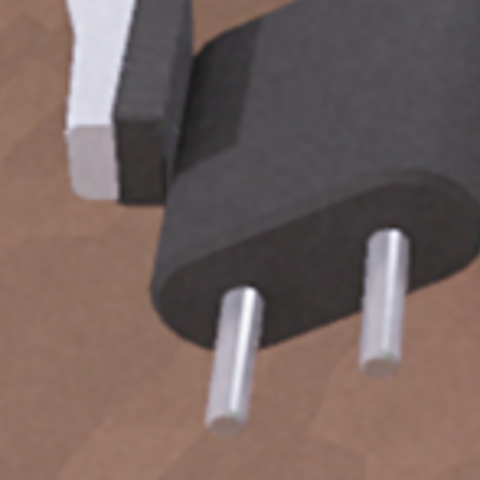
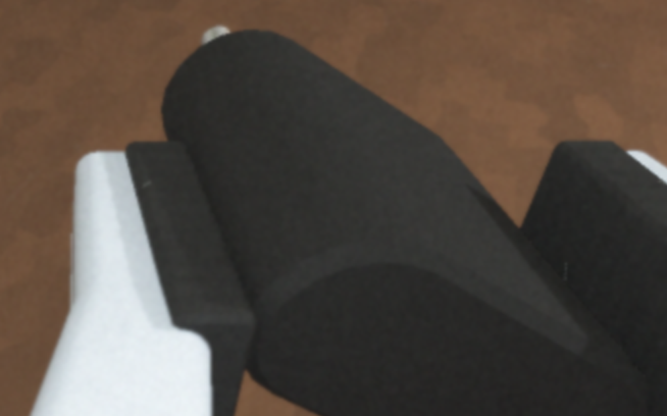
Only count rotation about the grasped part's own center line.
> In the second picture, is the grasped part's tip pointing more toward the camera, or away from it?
Away

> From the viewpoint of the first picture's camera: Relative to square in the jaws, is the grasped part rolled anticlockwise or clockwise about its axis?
Anticlockwise

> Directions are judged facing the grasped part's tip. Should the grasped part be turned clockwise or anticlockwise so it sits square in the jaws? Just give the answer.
Clockwise
